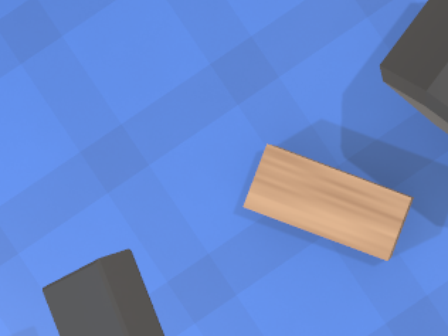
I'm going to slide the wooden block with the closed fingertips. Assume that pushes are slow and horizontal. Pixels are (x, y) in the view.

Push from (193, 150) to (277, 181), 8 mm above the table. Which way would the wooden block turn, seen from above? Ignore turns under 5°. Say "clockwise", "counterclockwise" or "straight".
straight
